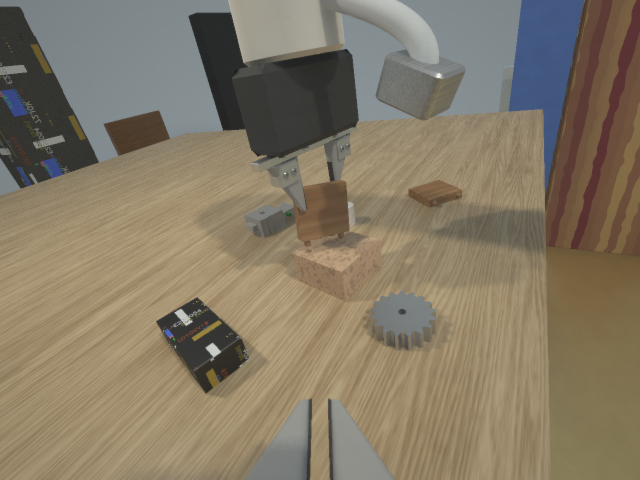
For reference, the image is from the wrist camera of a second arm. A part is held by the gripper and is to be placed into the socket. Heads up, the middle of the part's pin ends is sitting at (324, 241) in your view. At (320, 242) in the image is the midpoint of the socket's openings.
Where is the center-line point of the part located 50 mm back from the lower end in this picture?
(319, 185)

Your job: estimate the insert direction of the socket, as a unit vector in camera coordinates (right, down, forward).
[0.16, 0.86, 0.49]

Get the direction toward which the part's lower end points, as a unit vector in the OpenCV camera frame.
[0.10, 0.94, 0.34]

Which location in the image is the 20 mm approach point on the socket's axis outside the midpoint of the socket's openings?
(316, 222)

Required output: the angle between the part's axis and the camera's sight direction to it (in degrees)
70°

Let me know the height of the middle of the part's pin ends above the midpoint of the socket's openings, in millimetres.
3 mm

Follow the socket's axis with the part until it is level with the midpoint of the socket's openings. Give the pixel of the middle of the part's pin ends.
(325, 244)

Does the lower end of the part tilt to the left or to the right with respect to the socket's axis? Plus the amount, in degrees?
Left, 4°

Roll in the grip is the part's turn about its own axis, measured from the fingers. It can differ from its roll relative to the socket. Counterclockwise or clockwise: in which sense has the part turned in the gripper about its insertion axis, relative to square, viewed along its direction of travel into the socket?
Clockwise

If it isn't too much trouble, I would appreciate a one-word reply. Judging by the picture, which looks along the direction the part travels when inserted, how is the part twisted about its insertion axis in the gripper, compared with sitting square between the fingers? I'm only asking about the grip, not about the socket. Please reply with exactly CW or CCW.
CW

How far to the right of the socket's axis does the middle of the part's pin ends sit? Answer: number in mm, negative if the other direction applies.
4

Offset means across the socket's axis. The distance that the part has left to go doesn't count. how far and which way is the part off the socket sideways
4 mm right

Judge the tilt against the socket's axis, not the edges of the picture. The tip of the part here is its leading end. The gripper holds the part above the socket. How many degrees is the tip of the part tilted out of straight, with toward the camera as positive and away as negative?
+10°

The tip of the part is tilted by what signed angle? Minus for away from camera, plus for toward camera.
+10°

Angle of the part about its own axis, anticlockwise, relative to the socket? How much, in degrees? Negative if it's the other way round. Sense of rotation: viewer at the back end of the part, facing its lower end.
-24

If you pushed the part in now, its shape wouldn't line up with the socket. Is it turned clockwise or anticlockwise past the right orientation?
It's turned clockwise past it.

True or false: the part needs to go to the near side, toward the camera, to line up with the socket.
False
